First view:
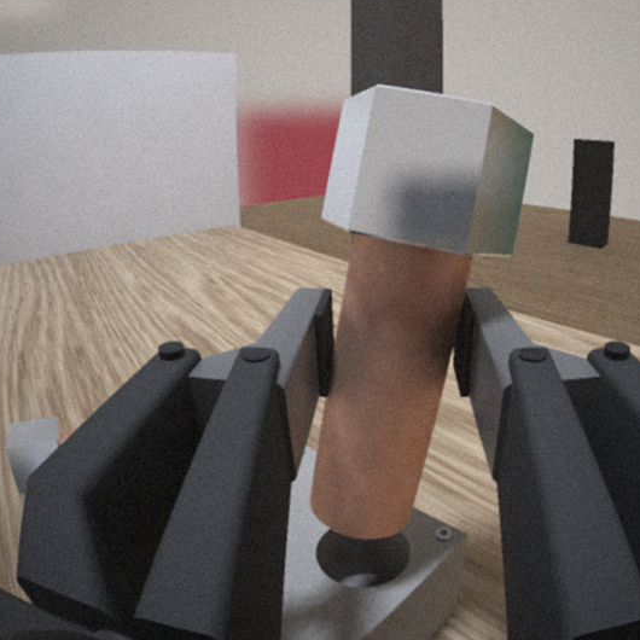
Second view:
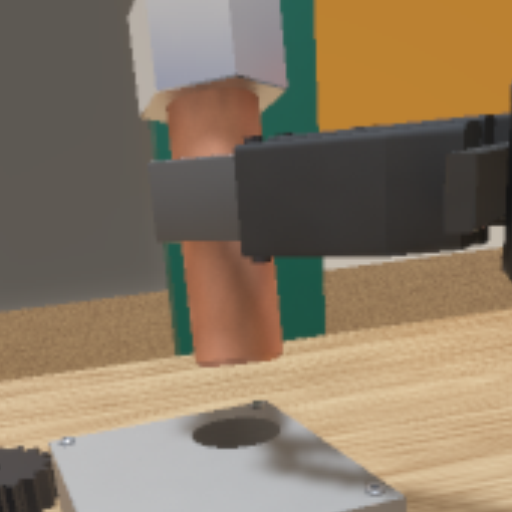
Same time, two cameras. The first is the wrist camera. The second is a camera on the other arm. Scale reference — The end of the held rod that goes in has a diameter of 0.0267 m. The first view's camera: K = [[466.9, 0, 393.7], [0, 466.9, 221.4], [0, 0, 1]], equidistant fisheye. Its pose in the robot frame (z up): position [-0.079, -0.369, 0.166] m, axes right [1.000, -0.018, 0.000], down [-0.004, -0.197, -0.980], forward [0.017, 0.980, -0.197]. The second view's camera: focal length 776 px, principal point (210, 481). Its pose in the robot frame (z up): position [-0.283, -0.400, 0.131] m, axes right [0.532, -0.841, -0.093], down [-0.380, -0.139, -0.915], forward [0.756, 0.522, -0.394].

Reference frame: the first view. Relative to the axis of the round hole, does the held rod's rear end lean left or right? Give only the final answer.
Right
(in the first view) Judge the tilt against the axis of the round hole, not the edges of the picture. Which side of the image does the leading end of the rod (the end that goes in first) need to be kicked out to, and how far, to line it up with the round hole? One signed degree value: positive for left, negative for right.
-12°
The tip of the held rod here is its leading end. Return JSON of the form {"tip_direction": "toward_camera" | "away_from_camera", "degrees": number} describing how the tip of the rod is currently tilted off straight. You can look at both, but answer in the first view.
{"tip_direction": "toward_camera", "degrees": 8}
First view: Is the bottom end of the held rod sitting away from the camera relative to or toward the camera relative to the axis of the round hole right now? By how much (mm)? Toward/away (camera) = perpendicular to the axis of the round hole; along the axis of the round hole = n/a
Toward, 3 mm
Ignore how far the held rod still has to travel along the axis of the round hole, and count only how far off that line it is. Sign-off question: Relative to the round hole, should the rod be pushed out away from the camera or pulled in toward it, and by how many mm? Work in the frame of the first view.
Out away from the camera, 3 mm
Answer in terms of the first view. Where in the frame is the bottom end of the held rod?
(359, 511)
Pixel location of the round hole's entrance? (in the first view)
(363, 551)
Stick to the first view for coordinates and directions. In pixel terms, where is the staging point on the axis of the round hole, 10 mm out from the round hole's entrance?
(361, 531)
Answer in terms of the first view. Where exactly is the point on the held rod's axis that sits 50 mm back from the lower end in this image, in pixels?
(394, 340)
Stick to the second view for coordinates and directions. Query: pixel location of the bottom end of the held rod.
(239, 363)
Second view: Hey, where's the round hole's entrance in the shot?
(236, 432)
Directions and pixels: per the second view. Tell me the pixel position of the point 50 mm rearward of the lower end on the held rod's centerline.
(221, 191)
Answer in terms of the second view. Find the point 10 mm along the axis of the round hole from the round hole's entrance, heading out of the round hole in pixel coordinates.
(233, 401)
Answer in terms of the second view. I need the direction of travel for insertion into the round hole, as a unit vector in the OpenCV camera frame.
[0.09, 0.91, 0.39]
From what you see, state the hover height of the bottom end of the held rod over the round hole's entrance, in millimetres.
22 mm
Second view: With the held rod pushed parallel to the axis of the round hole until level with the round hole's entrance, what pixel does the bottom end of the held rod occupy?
(245, 433)
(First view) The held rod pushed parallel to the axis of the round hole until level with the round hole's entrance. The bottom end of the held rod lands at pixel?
(362, 559)
